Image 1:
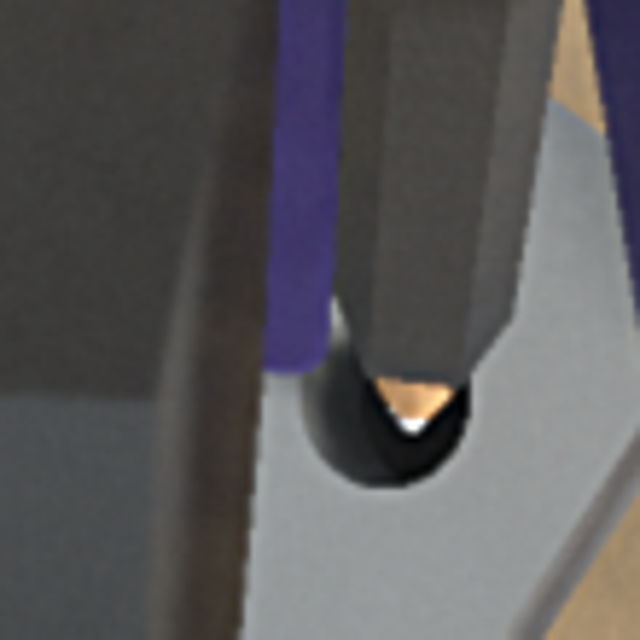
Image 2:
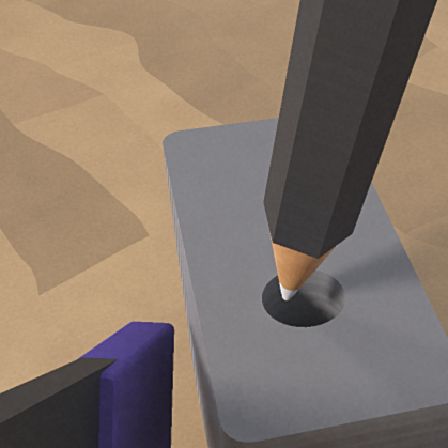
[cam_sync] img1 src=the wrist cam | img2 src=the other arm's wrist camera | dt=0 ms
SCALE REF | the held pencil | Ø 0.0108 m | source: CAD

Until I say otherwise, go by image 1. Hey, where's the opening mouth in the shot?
(385, 397)

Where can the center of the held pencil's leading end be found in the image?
(410, 422)

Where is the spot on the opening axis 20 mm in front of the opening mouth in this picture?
(343, 389)

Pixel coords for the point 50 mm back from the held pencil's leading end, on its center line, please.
(444, 91)

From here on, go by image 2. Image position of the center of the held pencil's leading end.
(286, 296)

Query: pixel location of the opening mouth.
(303, 297)

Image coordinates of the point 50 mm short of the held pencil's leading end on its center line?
(358, 29)

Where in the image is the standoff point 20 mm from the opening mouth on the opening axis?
(302, 176)

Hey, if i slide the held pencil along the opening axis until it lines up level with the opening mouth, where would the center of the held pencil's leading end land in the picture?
(286, 298)

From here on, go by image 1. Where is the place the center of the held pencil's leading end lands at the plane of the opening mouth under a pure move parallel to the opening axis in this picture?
(411, 422)

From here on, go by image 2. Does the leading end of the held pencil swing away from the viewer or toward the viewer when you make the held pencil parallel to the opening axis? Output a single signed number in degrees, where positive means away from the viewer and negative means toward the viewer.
-19

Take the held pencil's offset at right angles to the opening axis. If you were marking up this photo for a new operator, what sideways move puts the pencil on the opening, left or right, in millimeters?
Right, 2.3 mm

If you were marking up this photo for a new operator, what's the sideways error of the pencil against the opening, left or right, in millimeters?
Left, 2.3 mm

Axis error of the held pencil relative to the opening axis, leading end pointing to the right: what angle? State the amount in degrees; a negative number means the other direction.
-8

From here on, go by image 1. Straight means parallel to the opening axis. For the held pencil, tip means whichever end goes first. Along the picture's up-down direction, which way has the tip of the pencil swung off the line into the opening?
Downward

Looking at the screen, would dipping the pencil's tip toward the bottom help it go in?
No
